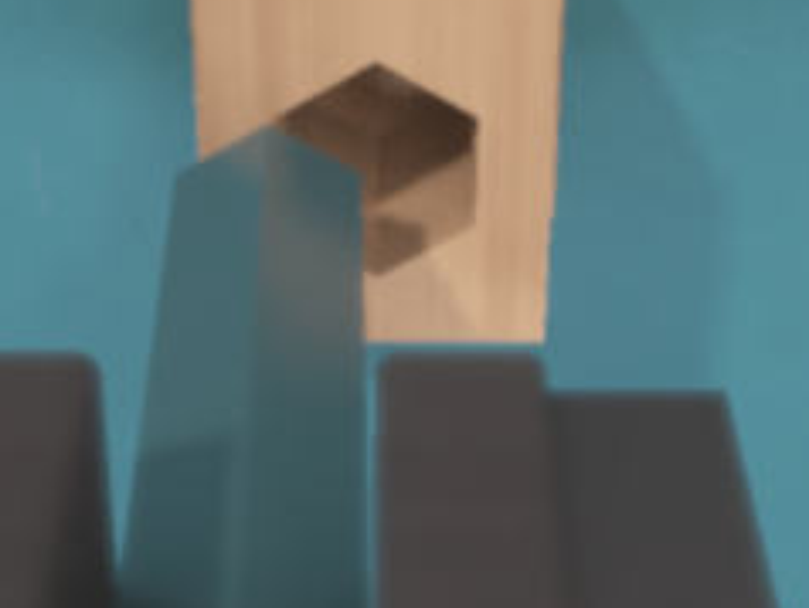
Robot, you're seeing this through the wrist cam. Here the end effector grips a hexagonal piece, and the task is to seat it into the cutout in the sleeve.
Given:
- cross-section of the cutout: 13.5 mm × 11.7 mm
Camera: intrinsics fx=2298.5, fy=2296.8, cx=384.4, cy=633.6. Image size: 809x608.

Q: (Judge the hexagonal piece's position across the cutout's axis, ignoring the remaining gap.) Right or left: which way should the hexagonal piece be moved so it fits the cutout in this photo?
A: right
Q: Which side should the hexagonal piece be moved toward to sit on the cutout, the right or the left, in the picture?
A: right
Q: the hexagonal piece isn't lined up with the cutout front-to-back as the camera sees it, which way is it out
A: back, away from the camera
